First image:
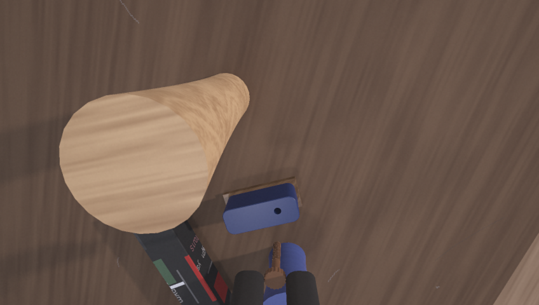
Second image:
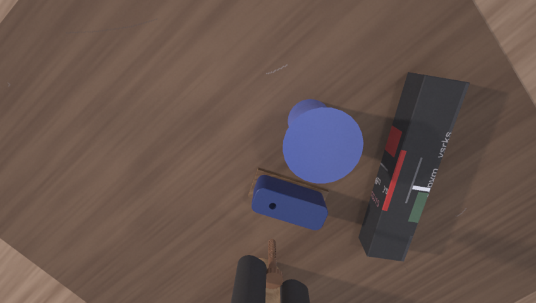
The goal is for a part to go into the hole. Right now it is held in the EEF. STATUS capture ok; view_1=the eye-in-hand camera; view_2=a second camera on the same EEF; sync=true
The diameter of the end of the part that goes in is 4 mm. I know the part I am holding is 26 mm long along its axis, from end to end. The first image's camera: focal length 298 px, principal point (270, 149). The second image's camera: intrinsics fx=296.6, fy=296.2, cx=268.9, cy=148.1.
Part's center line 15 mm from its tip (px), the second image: (272, 262)
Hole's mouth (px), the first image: (277, 211)
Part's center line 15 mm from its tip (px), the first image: (276, 263)
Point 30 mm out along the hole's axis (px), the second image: (272, 234)
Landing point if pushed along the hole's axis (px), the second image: (272, 206)
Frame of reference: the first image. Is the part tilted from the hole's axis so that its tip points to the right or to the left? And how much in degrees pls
2° right
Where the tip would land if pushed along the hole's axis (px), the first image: (277, 210)
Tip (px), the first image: (277, 244)
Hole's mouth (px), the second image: (272, 206)
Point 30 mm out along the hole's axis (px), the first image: (277, 238)
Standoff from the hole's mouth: 36.0 mm
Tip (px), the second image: (271, 241)
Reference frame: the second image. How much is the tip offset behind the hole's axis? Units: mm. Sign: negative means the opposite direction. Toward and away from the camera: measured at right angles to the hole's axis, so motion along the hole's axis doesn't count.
0.5
